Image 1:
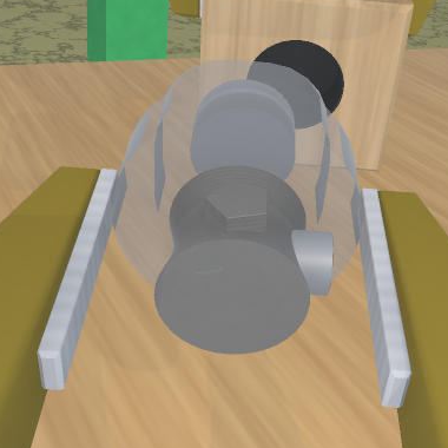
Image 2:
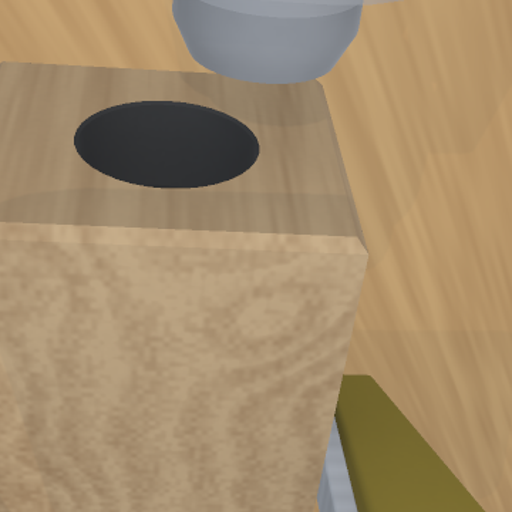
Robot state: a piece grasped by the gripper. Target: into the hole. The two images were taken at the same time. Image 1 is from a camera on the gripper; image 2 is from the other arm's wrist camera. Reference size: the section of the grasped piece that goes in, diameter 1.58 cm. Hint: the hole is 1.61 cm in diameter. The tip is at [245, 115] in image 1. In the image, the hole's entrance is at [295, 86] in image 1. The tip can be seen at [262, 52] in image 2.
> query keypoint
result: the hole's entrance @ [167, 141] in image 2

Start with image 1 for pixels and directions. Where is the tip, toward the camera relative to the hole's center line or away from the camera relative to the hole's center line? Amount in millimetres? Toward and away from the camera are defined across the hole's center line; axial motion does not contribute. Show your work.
Image 1: tip at [245, 115], hole at [295, 86]
Image 2: tip at [262, 52], hole at [167, 141]
Let g be the gap along the axis, d the offset away from image 1's camera, and s the offset to the right in image 1
s ≈ -8.1 mm
In image 1 it looks 4.4 mm out along the axis: 0.45 g + 0.89 d + 0.06 s = 4.4
In image 2 it looks 7.8 mm out along the axis: 0.89 g + 0.45 d - 0.03 s = 7.8
Solving: g = 7.7 mm, d = 1.6 mm
Answer: 1.6 mm away

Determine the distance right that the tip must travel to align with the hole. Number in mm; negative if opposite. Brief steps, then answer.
Tip at [245, 115], hole at [295, 86]
Gap along the axis ≈ 7.6 mm
Pushed straight in, it lands at [247, 94]
Its miss has a component of 47.7 px left
Scale that way ≈ 5.89 px/mm
Offset = 47.7 / 5.89 = 8.1 mm
Answer: 8.1
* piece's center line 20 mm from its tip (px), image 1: [240, 184]
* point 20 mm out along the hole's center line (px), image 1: [297, 147]
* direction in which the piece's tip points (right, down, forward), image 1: [-0.02, -0.59, 0.81]
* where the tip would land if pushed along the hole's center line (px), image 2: [254, 134]
